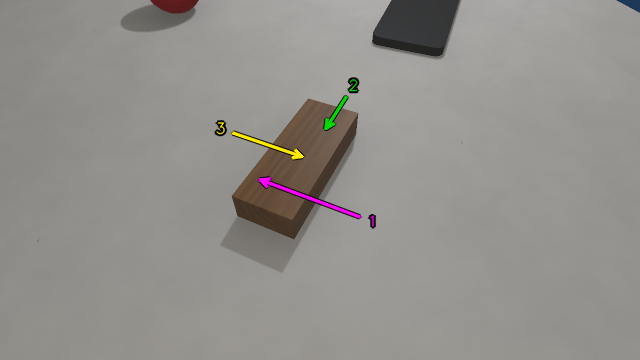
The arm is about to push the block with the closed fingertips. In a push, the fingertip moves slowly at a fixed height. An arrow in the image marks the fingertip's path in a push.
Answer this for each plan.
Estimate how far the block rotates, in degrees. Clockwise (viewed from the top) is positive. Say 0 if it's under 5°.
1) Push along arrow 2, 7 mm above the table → 0
